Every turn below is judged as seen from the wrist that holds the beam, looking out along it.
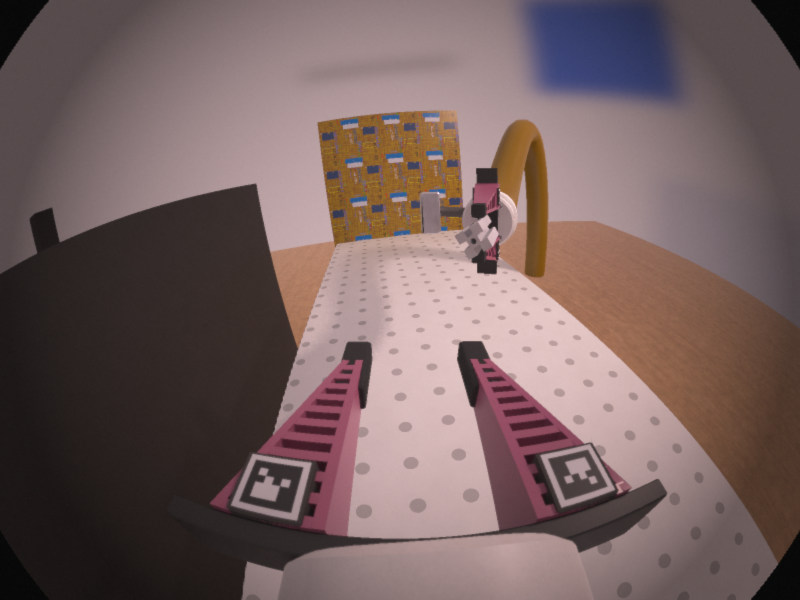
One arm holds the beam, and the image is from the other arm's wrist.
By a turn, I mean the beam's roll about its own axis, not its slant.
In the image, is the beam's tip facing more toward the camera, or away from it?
Toward
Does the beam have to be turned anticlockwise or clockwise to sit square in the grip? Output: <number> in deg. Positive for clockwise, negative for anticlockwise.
-32
